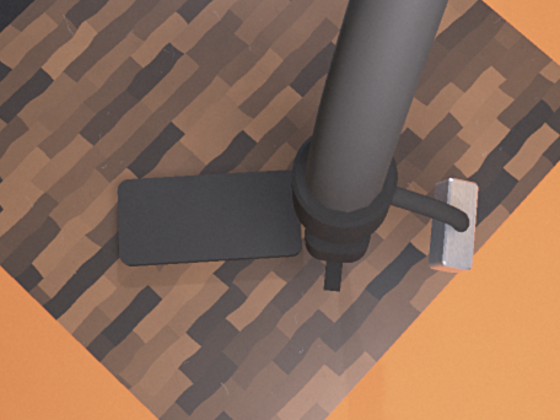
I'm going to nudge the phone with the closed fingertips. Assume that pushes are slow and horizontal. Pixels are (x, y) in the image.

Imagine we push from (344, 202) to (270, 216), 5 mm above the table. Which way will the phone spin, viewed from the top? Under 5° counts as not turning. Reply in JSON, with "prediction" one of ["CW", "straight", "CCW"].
{"prediction": "straight"}
